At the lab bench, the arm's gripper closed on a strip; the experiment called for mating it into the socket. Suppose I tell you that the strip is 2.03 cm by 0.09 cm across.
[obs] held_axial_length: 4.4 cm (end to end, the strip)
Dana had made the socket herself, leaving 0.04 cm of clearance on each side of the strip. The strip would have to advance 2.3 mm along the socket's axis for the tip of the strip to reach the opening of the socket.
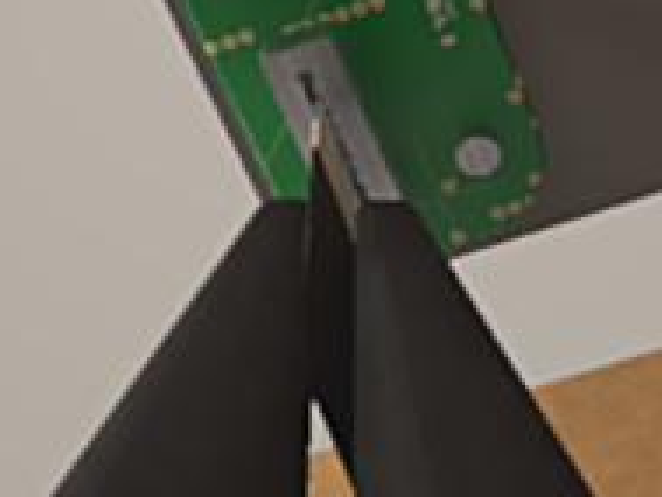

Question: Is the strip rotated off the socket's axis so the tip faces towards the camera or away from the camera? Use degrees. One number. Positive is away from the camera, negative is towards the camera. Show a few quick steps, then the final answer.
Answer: If it were straight, the strip would be seen about 32° from end-on
It's seen about 33° from end-on
Its rear end leans 33 - 32 = 1° away from the camera, so its tip points towards the camera
Final answer: -1
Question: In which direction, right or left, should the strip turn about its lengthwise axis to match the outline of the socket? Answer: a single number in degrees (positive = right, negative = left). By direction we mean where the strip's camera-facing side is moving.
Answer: -3
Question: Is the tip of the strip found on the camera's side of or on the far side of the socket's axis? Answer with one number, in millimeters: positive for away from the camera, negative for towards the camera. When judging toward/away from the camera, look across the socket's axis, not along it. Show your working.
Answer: Tip at (344, 171), socket at (337, 145)
Gap along the axis ≈ 2.3 mm
Pushed straight in, it lands at (344, 161)
Its miss has a component of 16.4 px away from the camera
Scale that way ≈ 7.12 px/mm
Offset = 16.4 / 7.12 = 2.3 mm
Final answer: 2.3
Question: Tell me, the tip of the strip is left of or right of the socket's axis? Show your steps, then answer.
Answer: Tip at (344, 171), socket at (337, 145)
Gap along the axis ≈ 2.3 mm
Pushed straight in, it lands at (344, 161)
Its miss has a component of 8.0 px right
Scale that way ≈ 8.15 px/mm
Offset = 8.0 / 8.15 = 1.0 mm
Final answer: Right
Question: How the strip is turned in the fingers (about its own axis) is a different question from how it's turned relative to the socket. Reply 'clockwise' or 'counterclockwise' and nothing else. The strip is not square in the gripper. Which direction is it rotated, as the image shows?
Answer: counterclockwise
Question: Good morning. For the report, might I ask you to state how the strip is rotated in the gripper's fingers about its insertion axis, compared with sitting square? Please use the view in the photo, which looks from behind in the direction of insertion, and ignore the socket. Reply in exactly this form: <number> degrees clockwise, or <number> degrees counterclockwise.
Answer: 18 degrees counterclockwise
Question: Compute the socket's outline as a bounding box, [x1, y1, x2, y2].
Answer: [298, 71, 374, 216]
